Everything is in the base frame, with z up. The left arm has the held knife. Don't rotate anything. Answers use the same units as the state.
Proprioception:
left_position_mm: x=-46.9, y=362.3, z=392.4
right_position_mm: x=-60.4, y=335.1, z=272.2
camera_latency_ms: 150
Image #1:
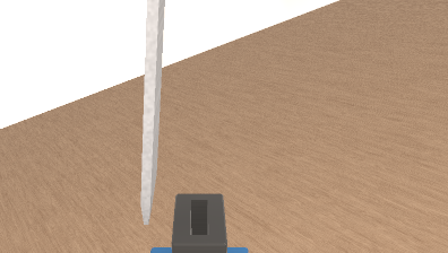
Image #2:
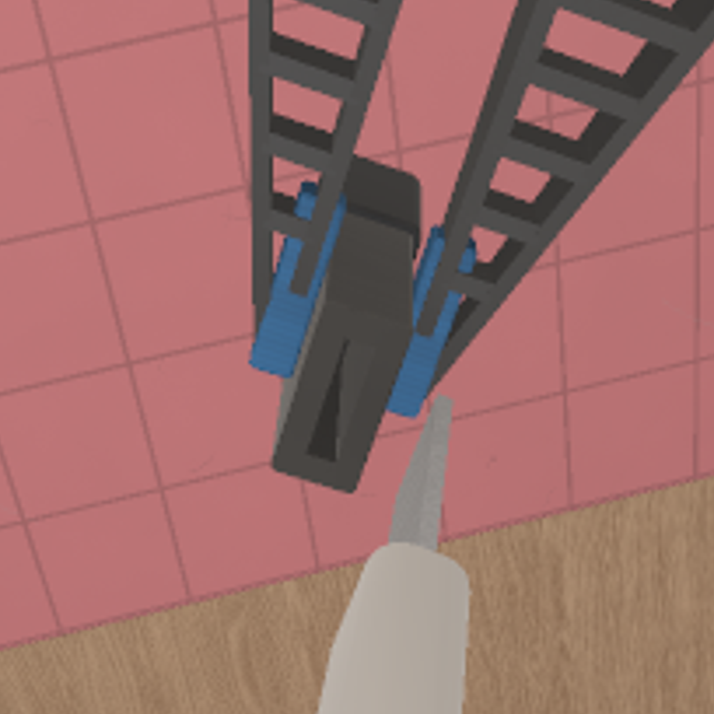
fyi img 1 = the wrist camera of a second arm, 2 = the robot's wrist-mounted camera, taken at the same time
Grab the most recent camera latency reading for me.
150 ms
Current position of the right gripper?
x=-60.4, y=335.1, z=272.2
